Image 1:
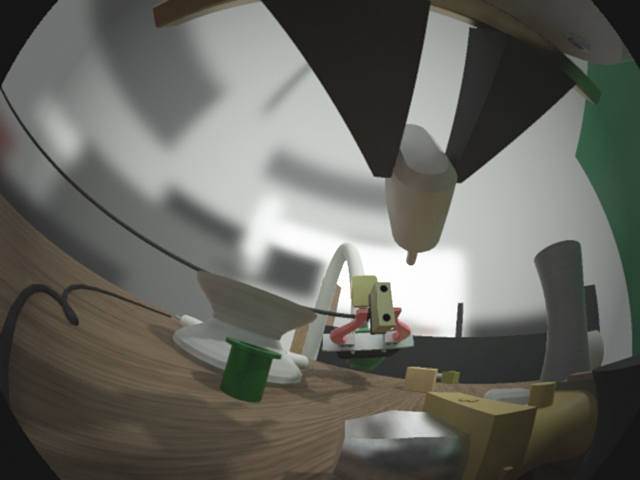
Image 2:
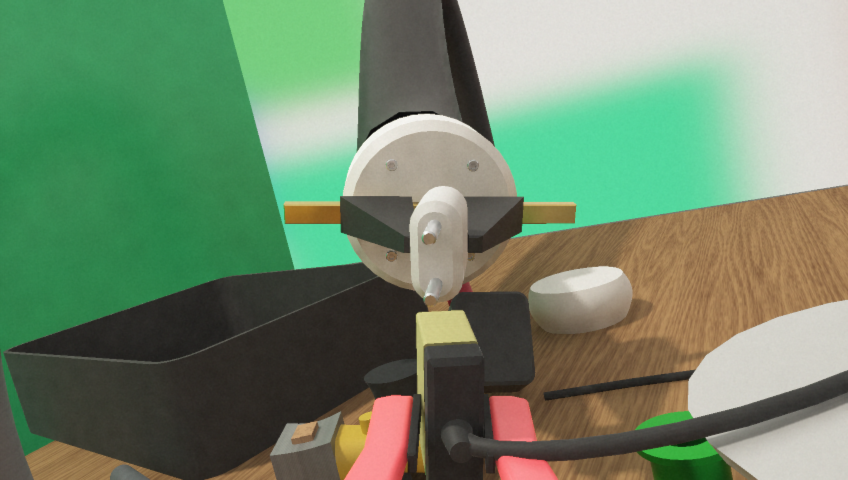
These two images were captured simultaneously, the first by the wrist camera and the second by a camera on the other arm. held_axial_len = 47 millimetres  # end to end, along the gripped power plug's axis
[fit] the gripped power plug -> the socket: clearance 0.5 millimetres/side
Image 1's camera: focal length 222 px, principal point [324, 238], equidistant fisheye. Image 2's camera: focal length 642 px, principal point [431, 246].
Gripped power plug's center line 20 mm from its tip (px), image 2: [437, 251]
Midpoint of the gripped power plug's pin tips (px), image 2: [429, 270]
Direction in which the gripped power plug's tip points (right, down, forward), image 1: [0.20, 0.59, 0.78]
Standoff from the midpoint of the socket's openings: 51.6 mm

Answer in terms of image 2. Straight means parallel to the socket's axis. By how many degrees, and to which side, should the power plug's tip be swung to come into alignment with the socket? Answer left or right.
12 degrees, right

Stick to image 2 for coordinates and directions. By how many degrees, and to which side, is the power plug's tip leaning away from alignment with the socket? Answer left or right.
12 degrees, left

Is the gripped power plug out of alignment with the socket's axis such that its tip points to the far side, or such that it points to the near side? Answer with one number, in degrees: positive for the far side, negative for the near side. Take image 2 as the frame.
-4

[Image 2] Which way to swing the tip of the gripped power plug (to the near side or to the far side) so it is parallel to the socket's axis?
Far side
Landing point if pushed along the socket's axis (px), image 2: [454, 342]
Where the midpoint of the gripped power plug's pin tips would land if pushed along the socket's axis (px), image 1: [379, 292]
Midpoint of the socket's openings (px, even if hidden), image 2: [440, 373]
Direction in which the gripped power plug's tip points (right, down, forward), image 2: [-0.12, 0.27, -0.96]
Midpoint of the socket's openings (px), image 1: [385, 302]

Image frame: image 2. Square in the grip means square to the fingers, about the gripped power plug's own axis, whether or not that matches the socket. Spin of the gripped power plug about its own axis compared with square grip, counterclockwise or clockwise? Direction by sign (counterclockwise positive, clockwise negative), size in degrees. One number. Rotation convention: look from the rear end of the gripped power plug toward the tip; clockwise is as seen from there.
-2
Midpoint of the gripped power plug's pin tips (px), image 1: [406, 242]
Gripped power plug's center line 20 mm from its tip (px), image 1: [411, 210]

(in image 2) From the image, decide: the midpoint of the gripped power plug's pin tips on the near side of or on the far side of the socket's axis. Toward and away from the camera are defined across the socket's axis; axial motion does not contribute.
Near side

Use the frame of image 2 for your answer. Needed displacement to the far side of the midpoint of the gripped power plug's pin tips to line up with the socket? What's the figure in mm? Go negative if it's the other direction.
6.0
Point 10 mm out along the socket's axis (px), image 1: [389, 296]

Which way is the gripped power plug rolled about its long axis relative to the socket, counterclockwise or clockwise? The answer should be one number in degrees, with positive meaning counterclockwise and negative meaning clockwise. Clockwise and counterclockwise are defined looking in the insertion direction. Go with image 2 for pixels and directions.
-1
